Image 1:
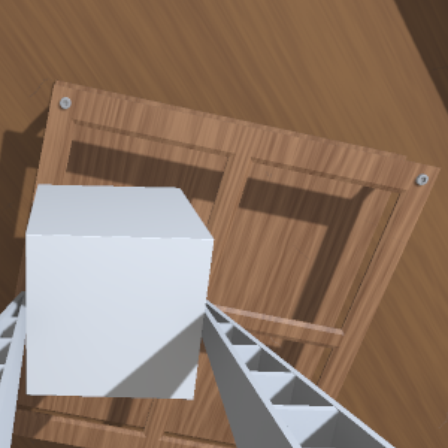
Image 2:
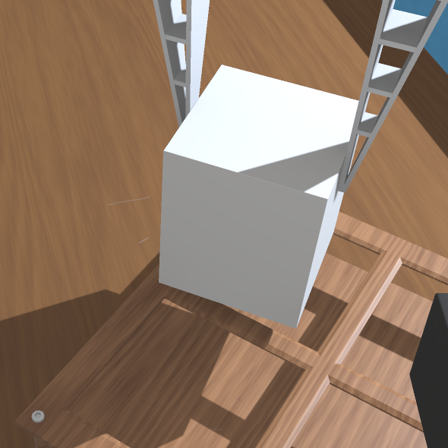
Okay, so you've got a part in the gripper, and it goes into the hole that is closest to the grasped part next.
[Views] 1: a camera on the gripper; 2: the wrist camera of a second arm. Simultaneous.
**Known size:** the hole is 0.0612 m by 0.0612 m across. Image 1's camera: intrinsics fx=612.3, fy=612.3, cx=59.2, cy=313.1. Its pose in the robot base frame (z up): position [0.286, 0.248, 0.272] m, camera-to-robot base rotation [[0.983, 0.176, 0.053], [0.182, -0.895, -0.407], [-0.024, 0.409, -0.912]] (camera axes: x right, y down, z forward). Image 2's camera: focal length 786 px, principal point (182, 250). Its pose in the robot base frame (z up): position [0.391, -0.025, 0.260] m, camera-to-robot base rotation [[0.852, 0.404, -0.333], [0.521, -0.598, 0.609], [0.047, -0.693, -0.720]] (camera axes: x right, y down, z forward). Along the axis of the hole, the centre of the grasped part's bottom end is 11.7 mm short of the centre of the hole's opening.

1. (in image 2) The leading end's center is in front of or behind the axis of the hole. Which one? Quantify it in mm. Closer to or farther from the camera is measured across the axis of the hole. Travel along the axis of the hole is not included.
in front, 10 mm
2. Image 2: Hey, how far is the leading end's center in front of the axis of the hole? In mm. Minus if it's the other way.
10
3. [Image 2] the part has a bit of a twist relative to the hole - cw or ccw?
ccw
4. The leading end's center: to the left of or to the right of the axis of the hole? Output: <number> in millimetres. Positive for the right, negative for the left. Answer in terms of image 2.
-13
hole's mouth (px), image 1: (133, 217)
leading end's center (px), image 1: (105, 253)
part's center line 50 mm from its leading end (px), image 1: (111, 304)
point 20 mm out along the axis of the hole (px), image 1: (137, 231)
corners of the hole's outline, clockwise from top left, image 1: (75, 124), (229, 157), (185, 299), (45, 271)
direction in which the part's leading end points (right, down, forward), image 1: [0.02, -0.42, 0.91]
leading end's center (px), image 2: (249, 256)
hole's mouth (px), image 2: (281, 265)
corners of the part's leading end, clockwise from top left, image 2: (209, 194), (333, 232), (296, 329), (158, 282)
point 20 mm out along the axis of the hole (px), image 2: (289, 230)
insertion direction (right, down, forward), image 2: [-0.05, 0.69, 0.72]
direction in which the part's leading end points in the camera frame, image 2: [-0.04, 0.69, 0.73]
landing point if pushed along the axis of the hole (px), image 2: (246, 276)
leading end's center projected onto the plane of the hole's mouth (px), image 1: (103, 244)
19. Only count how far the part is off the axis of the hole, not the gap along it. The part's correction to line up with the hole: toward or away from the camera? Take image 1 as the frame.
Toward
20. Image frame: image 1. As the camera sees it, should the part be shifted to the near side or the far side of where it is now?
the near side
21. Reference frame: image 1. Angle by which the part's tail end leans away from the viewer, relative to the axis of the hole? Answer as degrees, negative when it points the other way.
0
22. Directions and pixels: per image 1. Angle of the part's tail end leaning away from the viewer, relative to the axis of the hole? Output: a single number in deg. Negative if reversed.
0
